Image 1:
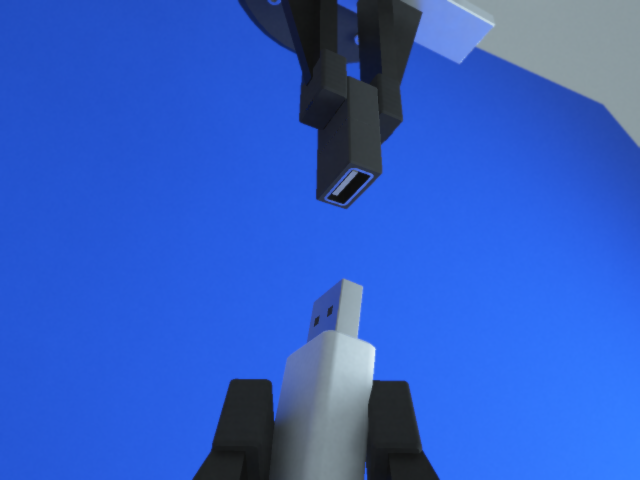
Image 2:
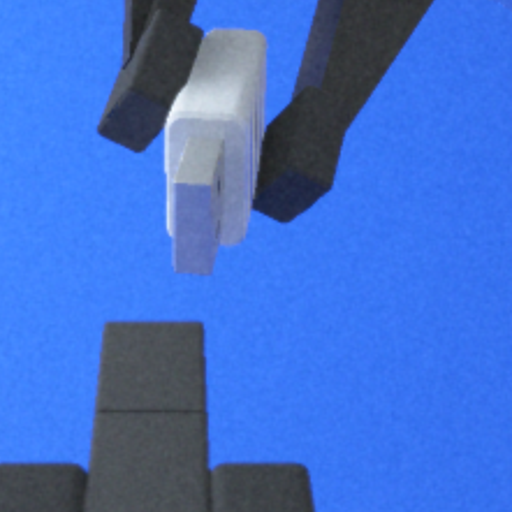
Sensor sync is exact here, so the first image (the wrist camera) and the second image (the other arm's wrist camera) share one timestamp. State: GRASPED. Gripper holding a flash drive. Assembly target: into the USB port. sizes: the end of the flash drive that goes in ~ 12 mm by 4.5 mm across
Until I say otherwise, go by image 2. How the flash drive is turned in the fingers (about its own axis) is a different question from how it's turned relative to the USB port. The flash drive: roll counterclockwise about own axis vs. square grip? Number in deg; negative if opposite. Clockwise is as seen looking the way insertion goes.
-28.8
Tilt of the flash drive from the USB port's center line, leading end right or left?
left
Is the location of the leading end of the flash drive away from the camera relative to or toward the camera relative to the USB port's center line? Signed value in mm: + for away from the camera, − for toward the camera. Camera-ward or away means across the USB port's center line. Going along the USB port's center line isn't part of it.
-1.7
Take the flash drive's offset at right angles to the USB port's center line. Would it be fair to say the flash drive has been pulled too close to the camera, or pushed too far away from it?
pulled
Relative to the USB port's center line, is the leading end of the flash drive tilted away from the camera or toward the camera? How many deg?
0.8° away
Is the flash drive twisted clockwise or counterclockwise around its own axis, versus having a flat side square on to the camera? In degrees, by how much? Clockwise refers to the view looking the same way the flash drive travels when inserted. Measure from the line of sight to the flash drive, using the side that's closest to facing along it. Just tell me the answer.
14.2° clockwise
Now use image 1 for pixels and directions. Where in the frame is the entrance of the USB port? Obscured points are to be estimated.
(348, 187)
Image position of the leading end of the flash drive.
(337, 293)
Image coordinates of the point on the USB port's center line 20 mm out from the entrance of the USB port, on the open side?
(349, 264)
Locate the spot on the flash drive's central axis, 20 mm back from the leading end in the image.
(322, 395)
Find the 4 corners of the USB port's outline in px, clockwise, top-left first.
(352, 169), (371, 175), (344, 204), (326, 198)
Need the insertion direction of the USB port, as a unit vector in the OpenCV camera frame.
[0.02, -0.85, 0.52]
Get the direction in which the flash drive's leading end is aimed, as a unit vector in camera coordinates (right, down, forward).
[0.14, -0.80, 0.59]
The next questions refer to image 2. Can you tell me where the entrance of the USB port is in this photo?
(154, 395)
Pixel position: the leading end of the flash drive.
(192, 229)
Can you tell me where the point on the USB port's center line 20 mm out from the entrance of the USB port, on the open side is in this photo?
(157, 281)
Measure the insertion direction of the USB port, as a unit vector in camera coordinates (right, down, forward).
[0.00, 0.41, -0.91]
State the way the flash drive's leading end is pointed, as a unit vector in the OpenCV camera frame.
[-0.15, 0.42, -0.90]
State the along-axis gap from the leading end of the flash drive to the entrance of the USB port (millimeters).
28.4
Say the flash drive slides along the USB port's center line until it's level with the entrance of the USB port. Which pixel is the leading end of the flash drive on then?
(196, 379)
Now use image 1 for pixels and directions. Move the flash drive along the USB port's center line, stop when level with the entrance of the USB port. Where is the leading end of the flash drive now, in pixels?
(337, 178)
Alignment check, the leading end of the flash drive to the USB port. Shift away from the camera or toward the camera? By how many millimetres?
3.3 mm away
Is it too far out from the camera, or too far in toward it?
Too far in toward the camera, 3.3 mm.
